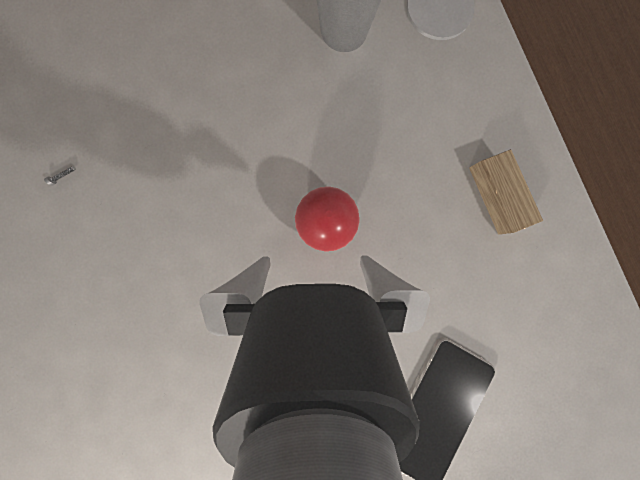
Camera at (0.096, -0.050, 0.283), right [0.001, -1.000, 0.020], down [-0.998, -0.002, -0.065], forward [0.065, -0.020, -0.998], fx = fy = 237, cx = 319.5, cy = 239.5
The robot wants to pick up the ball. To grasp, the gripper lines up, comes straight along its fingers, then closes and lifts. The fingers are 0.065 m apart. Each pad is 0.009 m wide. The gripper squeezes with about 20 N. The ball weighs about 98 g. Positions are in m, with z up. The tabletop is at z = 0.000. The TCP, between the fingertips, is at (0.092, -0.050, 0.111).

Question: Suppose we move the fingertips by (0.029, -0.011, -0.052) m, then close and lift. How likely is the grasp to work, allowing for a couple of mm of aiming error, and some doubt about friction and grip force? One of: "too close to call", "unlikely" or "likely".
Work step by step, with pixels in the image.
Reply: Open fingertips: (292, 229) and (360, 228)
Their height above the table: 0.059 m
Way in: clear.
The fingers overlap it by 0.006 m from their tips.
They meet a corner or a slope.
That's too steep for friction to hold.
Answer: unlikely

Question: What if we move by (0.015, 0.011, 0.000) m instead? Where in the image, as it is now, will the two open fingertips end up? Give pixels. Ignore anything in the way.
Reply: (255, 240) and (345, 239)

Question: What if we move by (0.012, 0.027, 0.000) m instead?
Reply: (232, 244) and (322, 243)

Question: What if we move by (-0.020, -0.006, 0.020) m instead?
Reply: (273, 293) and (376, 292)

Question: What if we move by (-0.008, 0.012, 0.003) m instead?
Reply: (252, 273) and (344, 272)
